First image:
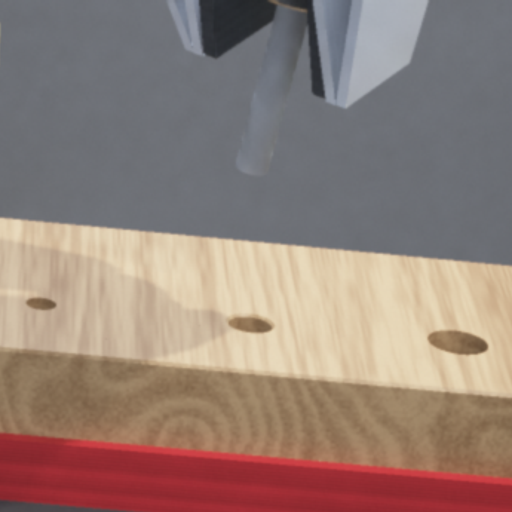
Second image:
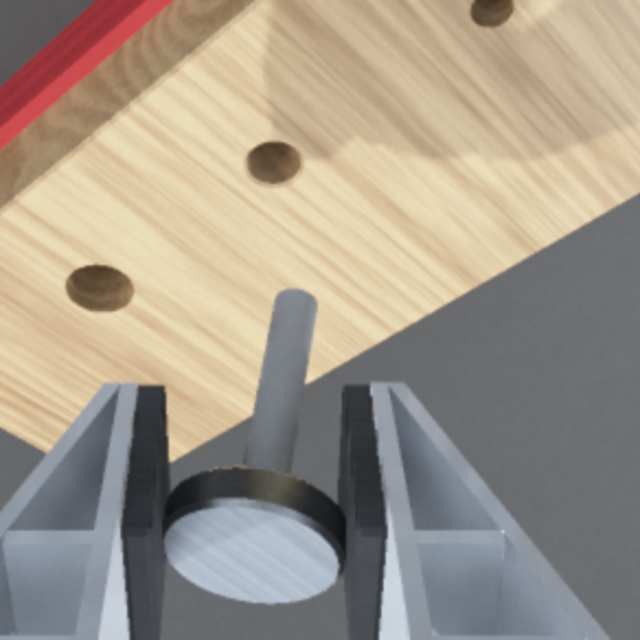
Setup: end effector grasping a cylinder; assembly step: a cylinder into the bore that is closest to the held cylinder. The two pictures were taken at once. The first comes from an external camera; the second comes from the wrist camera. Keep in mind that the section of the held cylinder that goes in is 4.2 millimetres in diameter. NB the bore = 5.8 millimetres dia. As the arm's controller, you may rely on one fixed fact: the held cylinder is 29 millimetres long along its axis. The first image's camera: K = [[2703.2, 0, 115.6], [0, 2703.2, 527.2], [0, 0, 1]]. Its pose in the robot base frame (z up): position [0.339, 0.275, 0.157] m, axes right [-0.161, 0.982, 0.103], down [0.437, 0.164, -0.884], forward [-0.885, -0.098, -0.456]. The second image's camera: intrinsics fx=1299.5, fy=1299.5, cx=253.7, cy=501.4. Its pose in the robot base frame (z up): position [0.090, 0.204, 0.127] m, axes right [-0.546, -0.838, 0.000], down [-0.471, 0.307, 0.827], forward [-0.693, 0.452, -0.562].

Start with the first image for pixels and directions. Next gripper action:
Swing the cylinder's tail end 6.8° left and 5.3° away from the camera, pivoting on its leading end. Move the cylinder 2.5 mm right. Then slide it straight in.
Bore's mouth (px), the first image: (250, 323)
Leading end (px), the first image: (251, 167)
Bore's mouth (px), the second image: (273, 165)
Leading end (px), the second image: (296, 303)
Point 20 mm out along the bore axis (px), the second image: (275, 305)
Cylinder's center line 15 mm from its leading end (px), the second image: (274, 427)
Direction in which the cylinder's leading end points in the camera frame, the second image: [0.15, -0.82, 0.56]
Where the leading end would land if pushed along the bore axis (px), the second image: (292, 152)
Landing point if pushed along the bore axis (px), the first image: (231, 321)
